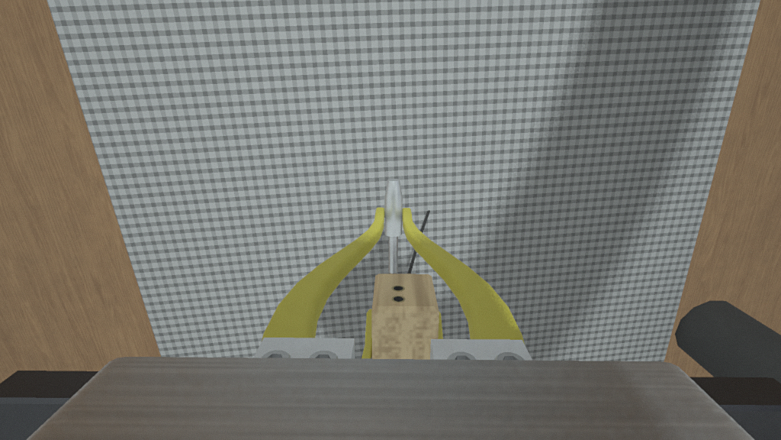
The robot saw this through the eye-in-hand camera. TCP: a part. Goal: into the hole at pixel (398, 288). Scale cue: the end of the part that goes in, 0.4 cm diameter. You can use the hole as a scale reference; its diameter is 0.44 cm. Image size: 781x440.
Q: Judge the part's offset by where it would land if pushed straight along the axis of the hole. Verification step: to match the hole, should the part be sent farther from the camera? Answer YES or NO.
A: YES
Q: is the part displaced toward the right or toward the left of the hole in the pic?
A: toward the left
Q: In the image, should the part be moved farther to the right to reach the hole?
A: Yes
